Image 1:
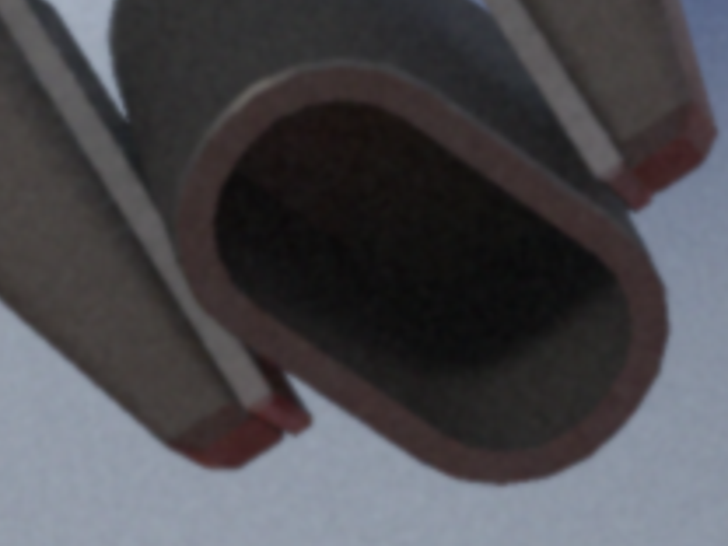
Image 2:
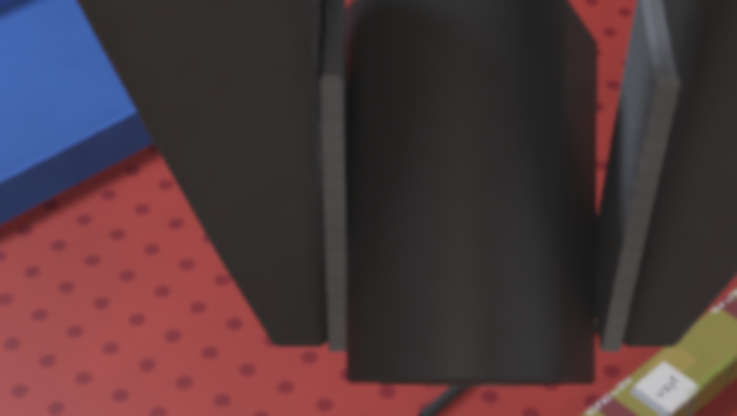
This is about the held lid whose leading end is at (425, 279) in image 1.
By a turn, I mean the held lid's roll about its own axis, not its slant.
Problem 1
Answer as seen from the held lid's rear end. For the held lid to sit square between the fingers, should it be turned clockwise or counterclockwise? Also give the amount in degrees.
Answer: Counterclockwise, 19°
